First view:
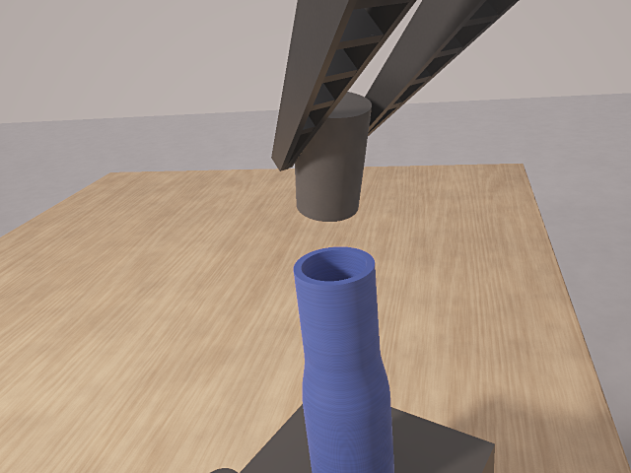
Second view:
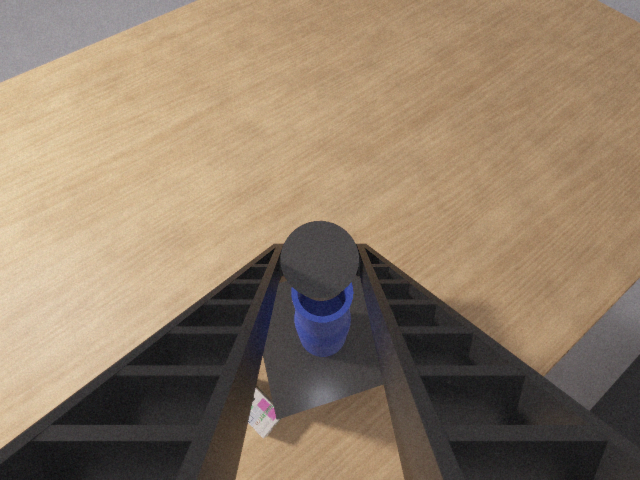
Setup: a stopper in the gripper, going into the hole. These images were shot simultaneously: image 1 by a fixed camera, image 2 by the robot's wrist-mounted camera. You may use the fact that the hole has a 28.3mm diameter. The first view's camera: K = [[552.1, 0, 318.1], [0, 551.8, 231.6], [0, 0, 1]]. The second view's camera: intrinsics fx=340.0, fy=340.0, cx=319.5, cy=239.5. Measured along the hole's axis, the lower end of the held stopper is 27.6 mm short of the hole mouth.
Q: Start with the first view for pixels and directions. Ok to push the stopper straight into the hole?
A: No. Tilt the stopper's rear end 7° left and 9° away from the camera, pivoting on its tip. Then guide it straight in.
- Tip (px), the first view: (327, 205)
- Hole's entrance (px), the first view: (333, 264)
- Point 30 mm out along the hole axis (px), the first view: (327, 199)
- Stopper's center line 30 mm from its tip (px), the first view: (330, 136)
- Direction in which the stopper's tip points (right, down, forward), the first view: [-0.03, 0.83, 0.55]
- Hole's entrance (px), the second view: (322, 291)
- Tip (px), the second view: (321, 274)
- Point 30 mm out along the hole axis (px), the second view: (322, 273)
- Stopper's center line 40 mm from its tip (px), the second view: (319, 259)
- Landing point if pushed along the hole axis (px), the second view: (321, 291)
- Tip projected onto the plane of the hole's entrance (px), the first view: (333, 264)
